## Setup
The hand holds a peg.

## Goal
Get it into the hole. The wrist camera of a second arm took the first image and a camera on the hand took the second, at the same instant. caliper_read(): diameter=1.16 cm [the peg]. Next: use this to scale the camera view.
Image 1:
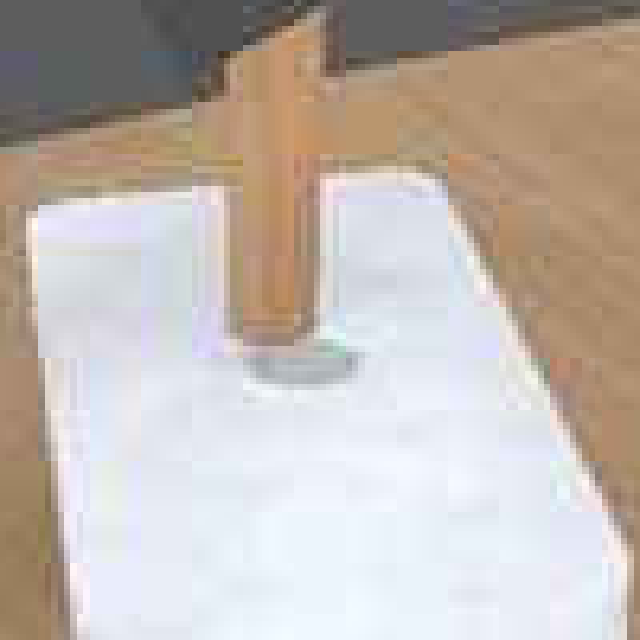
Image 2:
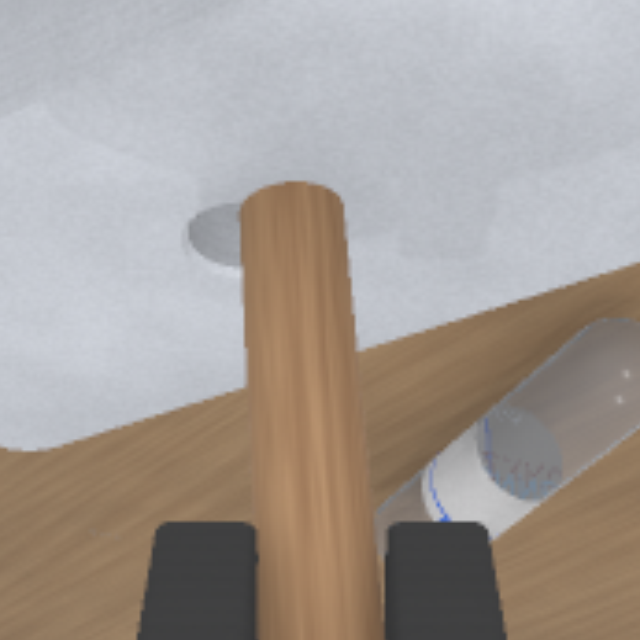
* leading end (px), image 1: (271, 327)
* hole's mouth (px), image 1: (304, 357)
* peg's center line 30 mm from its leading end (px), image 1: (274, 103)
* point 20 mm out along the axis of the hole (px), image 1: (299, 211)
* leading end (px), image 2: (291, 211)
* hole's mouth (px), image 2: (247, 241)
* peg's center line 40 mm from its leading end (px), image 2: (316, 567)
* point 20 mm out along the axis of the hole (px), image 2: (241, 400)
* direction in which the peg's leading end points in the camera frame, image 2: [-0.07, -0.75, 0.65]
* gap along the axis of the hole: 0.6 mm
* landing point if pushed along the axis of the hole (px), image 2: (291, 207)
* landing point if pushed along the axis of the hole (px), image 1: (271, 331)
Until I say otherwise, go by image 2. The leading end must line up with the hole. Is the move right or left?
left
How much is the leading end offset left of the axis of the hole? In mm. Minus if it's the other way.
-4.8
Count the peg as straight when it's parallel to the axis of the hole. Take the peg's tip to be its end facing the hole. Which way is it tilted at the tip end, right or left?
left
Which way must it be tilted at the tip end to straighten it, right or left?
right
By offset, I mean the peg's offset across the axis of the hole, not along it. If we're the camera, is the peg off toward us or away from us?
toward us
